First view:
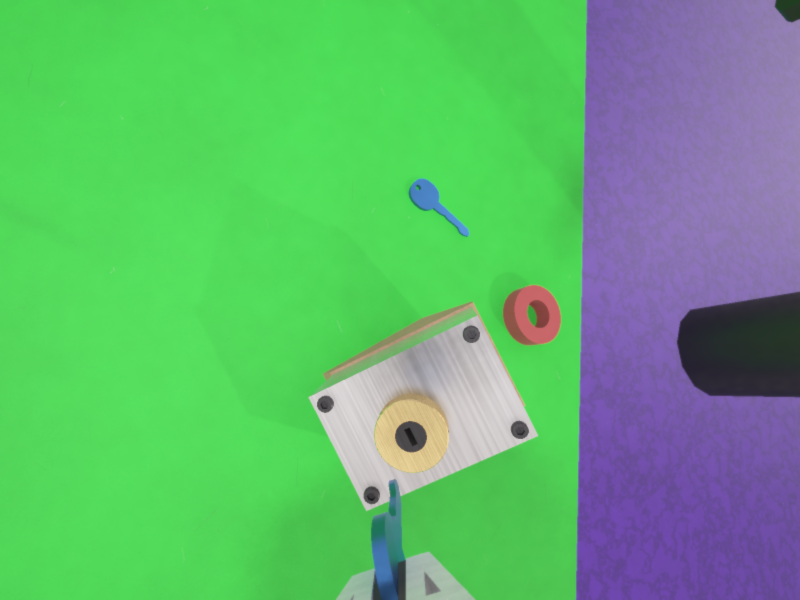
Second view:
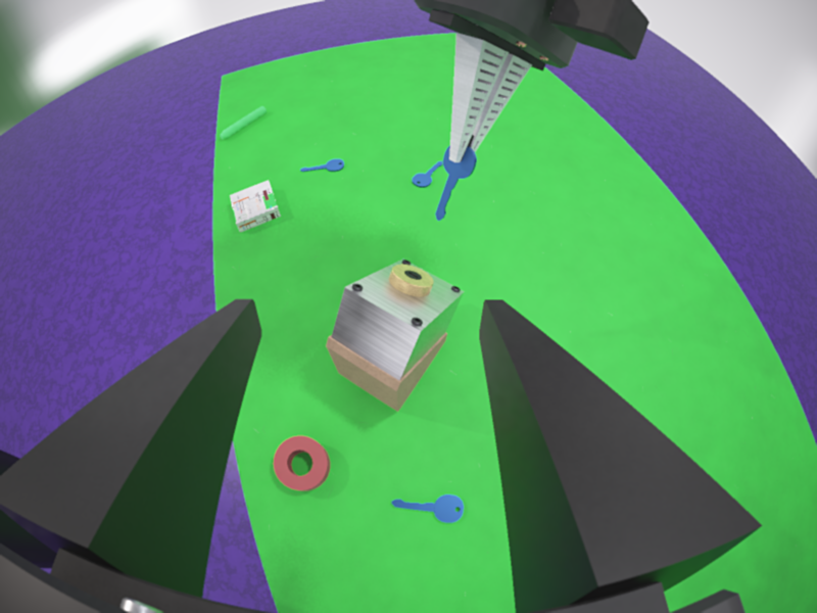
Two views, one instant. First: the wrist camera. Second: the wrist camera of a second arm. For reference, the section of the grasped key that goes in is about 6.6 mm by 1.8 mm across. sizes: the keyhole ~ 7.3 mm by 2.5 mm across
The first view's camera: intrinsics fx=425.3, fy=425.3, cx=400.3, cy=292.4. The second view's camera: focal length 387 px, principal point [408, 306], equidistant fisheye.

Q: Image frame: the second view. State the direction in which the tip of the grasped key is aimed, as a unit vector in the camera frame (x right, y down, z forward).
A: [-0.27, 0.76, 0.60]
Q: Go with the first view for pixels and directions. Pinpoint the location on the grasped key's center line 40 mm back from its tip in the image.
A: [393, 570]
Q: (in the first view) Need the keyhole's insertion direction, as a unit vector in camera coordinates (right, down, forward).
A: [0.11, -0.06, 0.99]
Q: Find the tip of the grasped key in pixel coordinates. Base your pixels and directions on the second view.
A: [438, 220]
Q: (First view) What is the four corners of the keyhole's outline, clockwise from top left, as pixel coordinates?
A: [403, 429], [409, 427], [418, 443], [412, 446]
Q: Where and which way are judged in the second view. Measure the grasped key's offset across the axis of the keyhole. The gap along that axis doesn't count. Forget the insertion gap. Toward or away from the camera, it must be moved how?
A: Away from the camera
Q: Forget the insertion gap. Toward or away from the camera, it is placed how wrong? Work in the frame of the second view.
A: Too much toward the camera
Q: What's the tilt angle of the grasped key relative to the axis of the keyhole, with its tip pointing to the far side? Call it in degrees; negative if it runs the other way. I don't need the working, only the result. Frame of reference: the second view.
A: 8
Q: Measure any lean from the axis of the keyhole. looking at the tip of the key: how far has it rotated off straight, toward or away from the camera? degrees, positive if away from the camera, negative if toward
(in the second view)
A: +8°
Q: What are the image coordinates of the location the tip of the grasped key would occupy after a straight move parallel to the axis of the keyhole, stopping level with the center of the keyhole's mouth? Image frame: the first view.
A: [407, 430]
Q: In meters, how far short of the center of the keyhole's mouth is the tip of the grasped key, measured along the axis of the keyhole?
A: 0.042 m
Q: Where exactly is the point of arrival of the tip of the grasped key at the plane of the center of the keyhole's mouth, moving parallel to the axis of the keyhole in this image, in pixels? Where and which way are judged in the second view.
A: [416, 276]
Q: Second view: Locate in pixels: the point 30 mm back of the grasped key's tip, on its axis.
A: [453, 176]
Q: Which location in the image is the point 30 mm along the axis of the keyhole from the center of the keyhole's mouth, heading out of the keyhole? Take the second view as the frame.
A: [428, 234]
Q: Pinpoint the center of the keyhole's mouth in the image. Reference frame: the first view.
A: [410, 436]
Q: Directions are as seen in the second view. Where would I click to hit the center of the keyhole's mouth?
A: [413, 275]
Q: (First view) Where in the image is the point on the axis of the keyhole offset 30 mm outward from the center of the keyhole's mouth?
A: [403, 473]
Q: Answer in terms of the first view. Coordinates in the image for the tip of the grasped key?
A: [394, 484]
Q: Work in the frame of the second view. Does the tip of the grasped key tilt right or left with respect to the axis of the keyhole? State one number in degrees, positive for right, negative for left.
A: 1
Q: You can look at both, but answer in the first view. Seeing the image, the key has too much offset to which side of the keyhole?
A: The left
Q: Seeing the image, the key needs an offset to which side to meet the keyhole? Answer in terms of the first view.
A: The right
